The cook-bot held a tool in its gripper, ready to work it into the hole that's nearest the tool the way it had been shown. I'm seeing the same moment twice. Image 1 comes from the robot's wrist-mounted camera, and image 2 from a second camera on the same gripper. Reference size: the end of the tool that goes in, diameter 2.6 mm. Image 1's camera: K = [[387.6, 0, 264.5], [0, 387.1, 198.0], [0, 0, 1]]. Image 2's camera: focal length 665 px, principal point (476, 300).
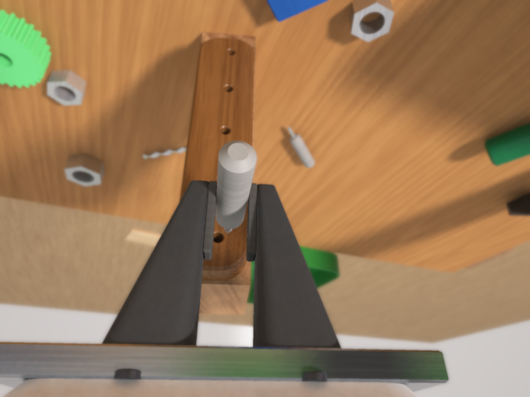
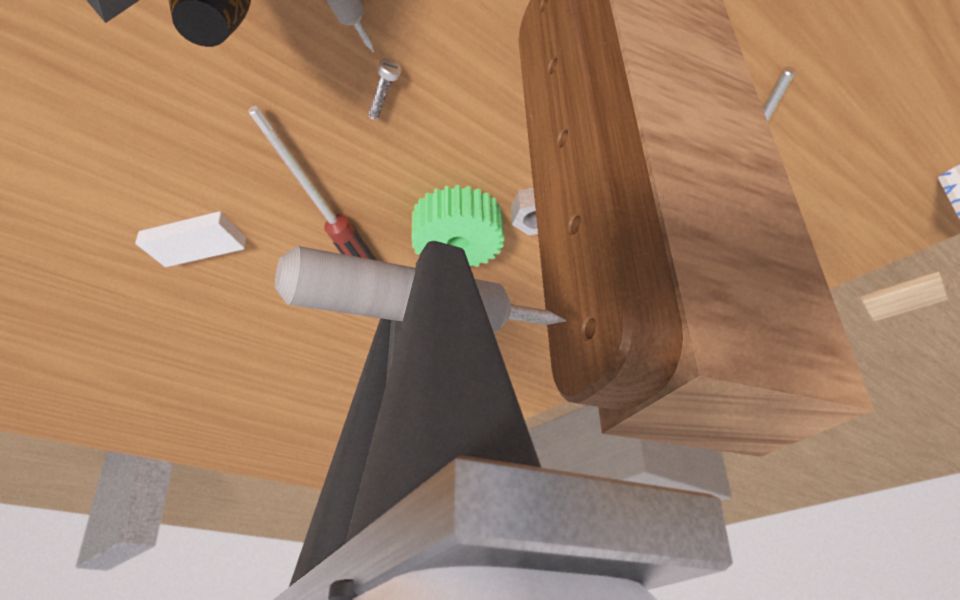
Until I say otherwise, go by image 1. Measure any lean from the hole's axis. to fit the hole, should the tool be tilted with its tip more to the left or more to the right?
right

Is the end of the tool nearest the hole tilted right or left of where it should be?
left

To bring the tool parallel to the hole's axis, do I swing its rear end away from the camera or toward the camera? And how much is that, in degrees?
Away, 4 degrees

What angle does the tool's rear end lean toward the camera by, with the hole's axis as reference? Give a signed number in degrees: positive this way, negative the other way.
4

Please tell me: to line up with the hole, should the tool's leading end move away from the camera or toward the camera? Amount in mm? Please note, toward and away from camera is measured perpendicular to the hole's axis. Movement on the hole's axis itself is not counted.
Away, 2 mm

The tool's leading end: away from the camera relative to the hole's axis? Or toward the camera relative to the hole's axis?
Toward
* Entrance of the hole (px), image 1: (217, 237)
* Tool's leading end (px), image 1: (227, 233)
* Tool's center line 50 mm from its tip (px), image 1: (238, 151)
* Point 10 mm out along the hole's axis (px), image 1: (217, 224)
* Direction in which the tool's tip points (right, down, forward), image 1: [-0.13, 0.44, 0.89]
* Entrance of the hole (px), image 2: (588, 328)
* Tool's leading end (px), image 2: (565, 320)
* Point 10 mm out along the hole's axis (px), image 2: (542, 318)
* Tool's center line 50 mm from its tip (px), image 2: (278, 272)
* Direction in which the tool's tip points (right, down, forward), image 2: [0.89, 0.15, 0.44]
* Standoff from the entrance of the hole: 7 mm
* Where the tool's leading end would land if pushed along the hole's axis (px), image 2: (600, 328)
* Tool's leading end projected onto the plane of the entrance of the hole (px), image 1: (227, 241)
